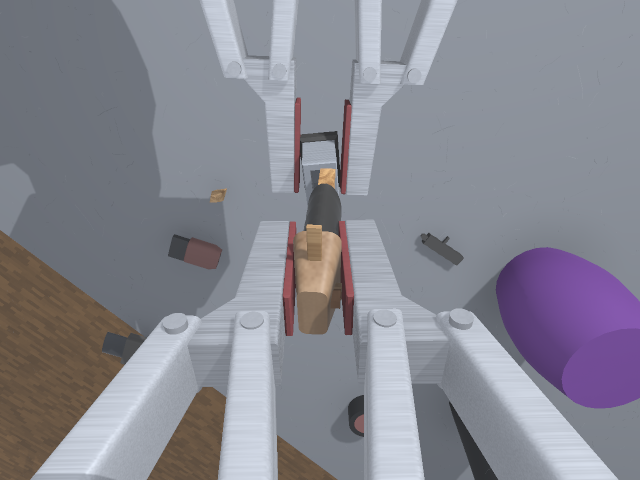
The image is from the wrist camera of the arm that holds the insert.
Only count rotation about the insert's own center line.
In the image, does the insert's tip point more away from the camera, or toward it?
Away
